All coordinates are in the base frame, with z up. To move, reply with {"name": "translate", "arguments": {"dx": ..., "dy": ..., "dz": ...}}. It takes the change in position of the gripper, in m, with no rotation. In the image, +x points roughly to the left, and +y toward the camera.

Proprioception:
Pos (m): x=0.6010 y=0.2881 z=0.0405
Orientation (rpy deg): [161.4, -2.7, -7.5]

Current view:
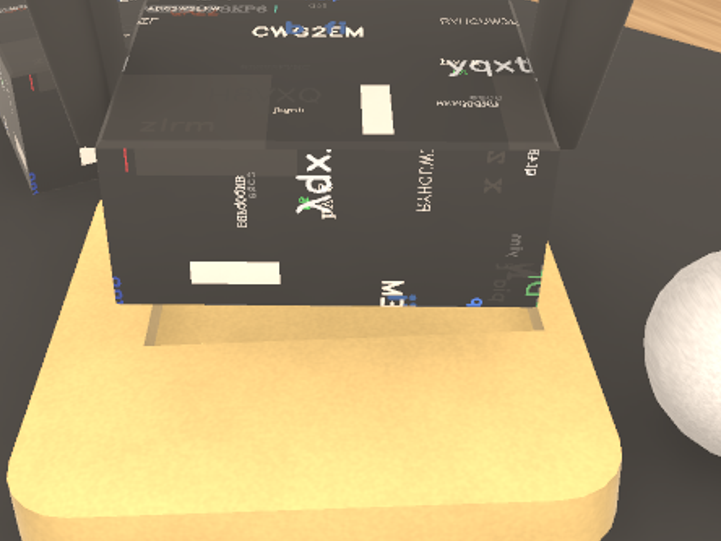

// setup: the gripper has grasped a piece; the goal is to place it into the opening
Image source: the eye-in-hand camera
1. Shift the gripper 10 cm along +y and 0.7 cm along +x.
{"name": "translate", "arguments": {"dx": 0.0070, "dy": 0.1000, "dz": 0.0000}}

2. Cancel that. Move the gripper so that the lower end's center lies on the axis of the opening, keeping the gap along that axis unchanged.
{"name": "translate", "arguments": {"dx": -0.0026, "dy": -0.0064, "dz": 0.0000}}
